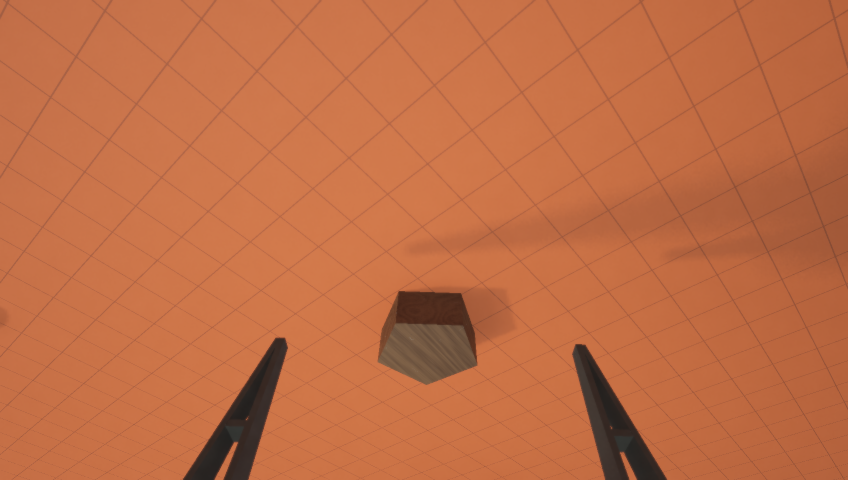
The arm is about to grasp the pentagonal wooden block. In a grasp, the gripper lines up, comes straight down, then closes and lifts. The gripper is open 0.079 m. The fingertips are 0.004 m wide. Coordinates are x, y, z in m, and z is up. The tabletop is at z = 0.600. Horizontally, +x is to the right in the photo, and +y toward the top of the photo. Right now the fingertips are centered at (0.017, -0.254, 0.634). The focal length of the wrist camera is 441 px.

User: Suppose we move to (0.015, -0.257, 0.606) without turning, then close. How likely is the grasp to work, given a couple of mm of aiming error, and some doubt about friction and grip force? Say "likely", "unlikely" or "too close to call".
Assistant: unlikely

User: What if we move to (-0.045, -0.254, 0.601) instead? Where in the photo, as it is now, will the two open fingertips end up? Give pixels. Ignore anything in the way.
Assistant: (128, 262) and (361, 266)
